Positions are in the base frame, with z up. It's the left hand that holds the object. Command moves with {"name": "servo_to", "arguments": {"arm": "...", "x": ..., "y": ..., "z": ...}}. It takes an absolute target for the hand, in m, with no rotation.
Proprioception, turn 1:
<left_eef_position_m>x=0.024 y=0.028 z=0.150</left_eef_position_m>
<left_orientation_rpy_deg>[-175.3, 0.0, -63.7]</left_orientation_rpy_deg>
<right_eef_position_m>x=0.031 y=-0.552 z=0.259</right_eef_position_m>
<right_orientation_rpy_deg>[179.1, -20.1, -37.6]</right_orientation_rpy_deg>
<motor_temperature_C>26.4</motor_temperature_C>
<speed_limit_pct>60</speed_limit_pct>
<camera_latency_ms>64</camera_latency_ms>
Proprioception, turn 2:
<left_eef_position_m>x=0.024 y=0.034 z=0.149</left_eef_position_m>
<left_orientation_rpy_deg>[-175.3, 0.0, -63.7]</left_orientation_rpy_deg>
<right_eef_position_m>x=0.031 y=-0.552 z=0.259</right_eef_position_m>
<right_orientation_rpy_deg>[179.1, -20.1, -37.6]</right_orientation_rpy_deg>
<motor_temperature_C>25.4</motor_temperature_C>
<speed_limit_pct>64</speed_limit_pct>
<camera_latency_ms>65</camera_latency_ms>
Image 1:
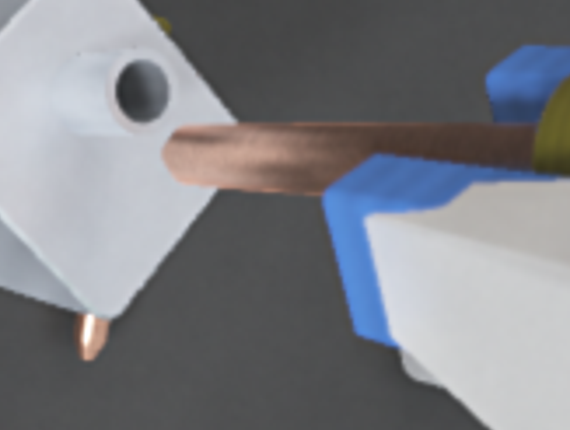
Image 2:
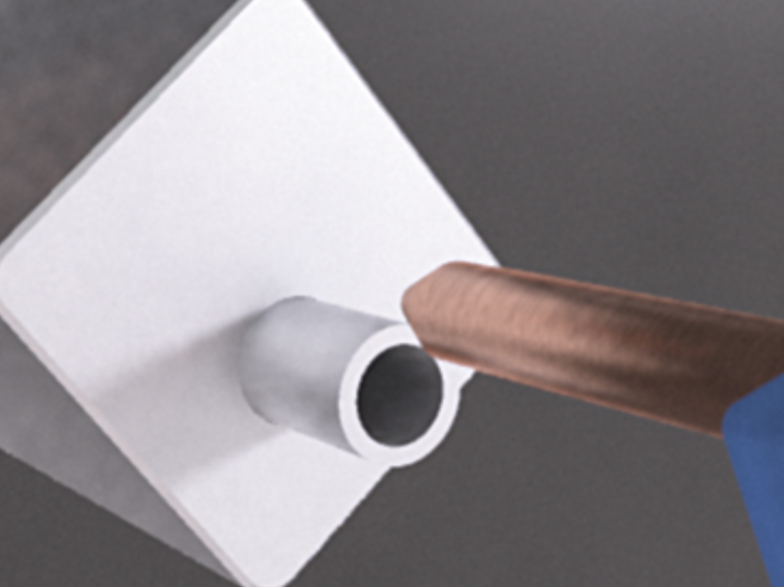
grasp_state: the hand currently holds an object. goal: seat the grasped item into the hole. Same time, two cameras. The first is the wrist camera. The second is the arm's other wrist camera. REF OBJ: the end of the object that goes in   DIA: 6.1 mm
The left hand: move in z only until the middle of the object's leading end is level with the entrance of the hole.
{"name": "servo_to", "arguments": {"arm": "left", "x": 0.024, "y": 0.034, "z": 0.146}}

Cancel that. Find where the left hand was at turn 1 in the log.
x=0.024 y=0.028 z=0.150

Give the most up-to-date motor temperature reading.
25.4 C
